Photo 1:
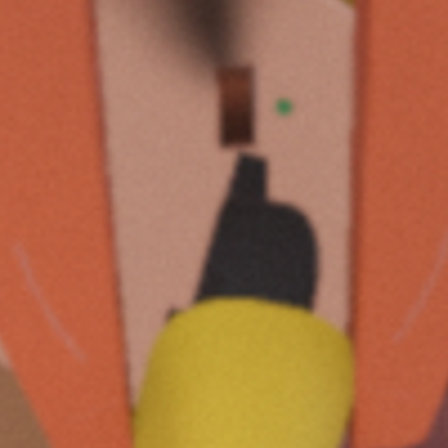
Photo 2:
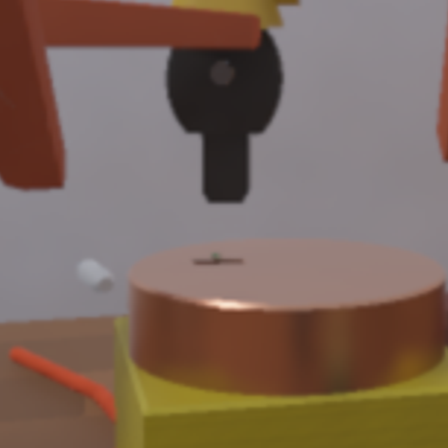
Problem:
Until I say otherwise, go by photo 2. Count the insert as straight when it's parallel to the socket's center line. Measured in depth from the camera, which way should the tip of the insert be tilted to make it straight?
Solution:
Toward the camera
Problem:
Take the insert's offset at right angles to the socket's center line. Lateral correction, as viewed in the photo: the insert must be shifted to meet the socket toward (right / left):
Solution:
Left
